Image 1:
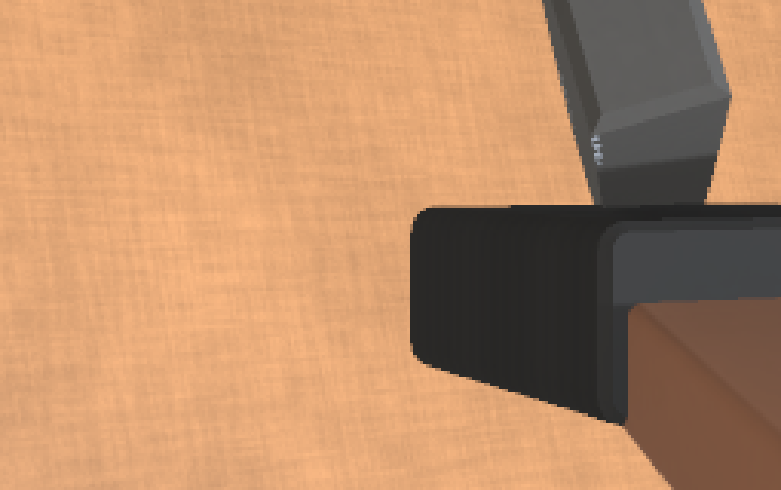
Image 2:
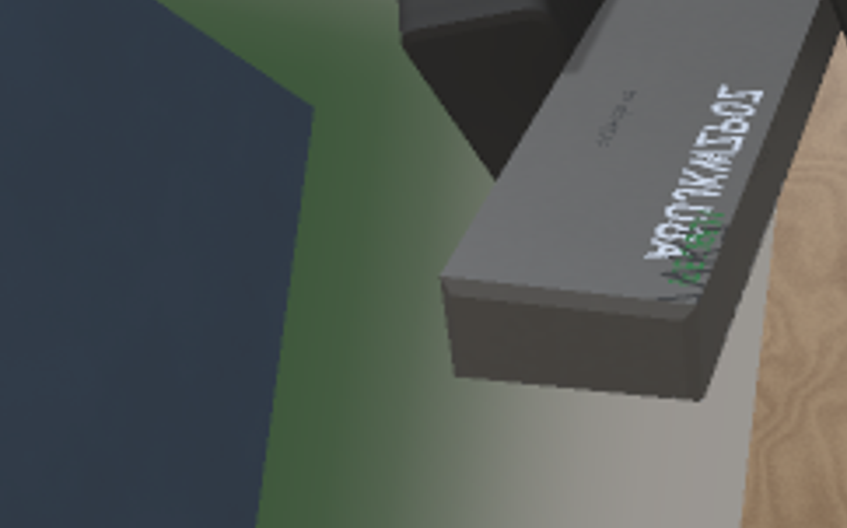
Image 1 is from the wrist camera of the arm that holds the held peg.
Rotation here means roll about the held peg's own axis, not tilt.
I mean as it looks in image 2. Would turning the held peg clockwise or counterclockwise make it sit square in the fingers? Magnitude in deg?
Counterclockwise, 16.3°
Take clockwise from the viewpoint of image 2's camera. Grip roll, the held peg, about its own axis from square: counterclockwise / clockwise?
Clockwise
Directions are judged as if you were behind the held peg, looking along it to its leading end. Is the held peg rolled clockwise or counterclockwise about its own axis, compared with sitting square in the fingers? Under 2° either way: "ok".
Counterclockwise
